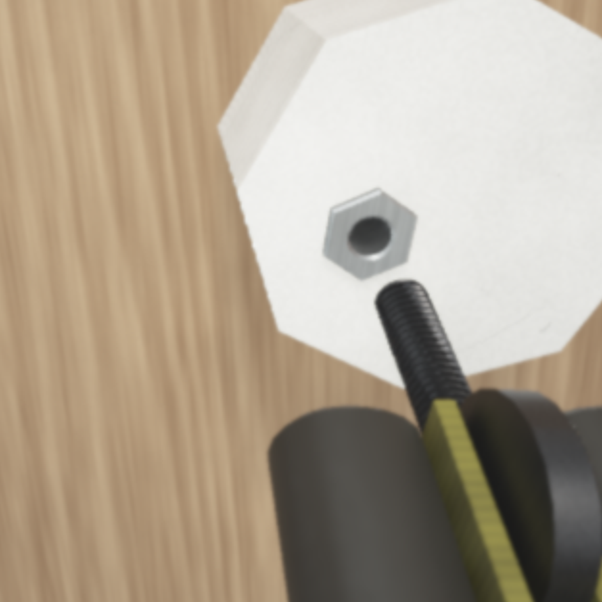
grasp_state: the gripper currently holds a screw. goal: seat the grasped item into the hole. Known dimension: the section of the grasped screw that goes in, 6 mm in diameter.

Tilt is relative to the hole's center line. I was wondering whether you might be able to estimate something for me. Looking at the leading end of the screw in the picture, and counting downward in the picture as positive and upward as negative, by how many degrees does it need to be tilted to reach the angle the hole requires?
+13.0°

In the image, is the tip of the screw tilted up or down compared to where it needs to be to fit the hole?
up

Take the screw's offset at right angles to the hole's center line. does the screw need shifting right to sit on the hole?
yes

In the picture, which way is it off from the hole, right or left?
left

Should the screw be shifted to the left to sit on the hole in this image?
No

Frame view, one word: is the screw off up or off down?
up

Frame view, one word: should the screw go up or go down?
down
